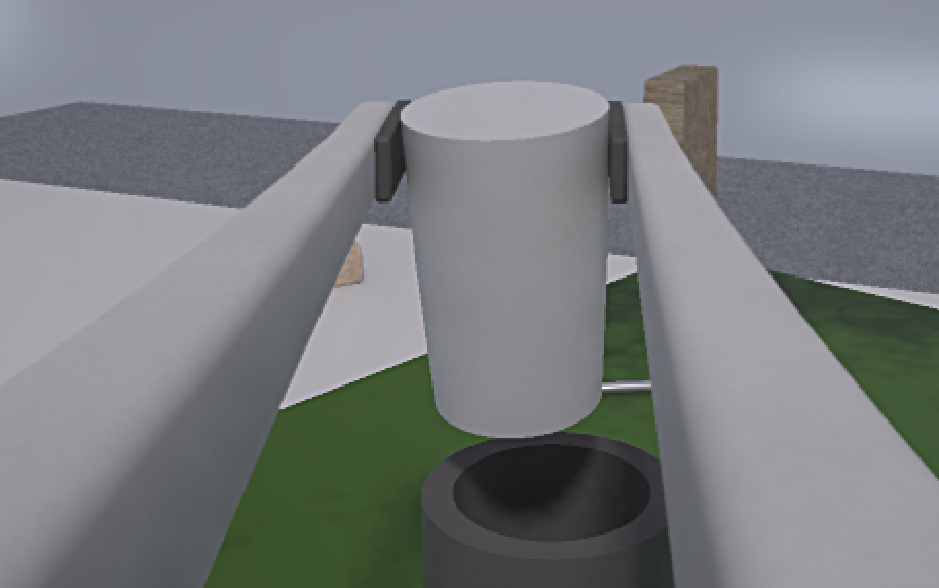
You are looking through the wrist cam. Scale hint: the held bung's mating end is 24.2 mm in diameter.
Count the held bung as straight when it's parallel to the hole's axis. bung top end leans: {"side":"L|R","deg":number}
{"side":"L","deg":2}
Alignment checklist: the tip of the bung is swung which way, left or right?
right
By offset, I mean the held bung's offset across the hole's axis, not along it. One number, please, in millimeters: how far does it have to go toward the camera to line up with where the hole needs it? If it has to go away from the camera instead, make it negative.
+5 mm
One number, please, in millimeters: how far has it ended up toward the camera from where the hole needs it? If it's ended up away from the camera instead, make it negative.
-5 mm
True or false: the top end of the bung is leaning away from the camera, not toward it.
False
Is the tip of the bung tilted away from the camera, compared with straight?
Yes
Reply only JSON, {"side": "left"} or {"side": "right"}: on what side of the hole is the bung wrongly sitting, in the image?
{"side": "left"}
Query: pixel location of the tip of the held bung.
[518, 392]
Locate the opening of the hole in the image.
[551, 489]
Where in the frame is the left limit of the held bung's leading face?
[435, 396]
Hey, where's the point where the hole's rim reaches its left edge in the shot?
[453, 489]
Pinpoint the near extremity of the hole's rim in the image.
[553, 541]
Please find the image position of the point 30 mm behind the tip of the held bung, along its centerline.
[507, 169]
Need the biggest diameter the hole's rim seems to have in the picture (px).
197 px
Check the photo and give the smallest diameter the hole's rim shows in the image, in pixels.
97 px
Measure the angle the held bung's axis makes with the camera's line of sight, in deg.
61°
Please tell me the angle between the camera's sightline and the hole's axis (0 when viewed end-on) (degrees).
63°
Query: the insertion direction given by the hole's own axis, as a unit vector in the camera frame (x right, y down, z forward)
[0.00, 1.00, 0.08]
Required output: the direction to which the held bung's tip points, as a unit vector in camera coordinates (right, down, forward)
[0.04, 0.98, 0.19]
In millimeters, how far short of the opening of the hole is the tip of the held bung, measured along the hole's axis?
11 mm
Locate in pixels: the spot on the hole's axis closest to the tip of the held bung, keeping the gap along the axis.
[552, 407]
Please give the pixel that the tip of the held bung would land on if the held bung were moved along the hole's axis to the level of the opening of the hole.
[518, 471]
